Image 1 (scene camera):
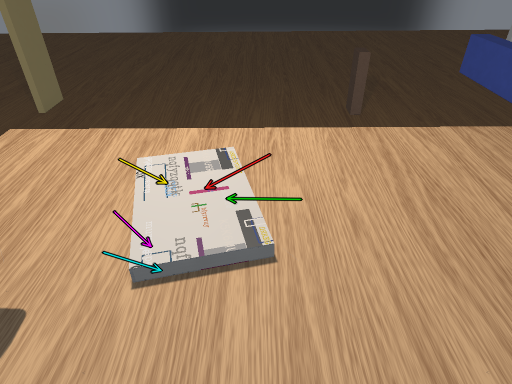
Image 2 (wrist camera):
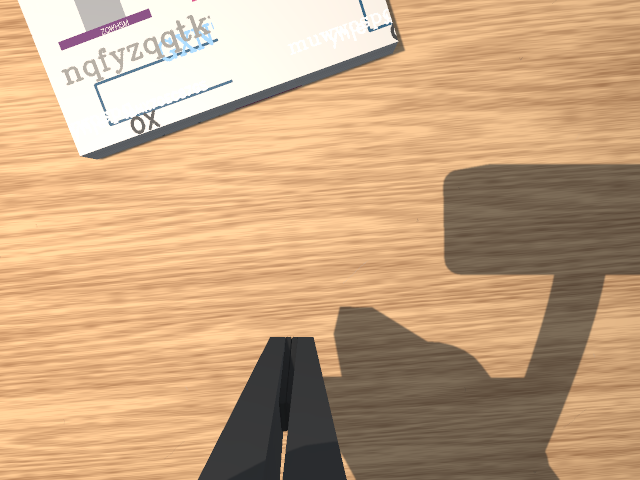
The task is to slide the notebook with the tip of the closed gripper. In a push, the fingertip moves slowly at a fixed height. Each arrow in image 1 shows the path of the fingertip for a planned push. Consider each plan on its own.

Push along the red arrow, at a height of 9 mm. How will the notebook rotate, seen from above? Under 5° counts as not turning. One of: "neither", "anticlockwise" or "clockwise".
anticlockwise

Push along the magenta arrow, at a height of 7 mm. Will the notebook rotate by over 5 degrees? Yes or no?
Yes

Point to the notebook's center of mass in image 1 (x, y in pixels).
(194, 199)
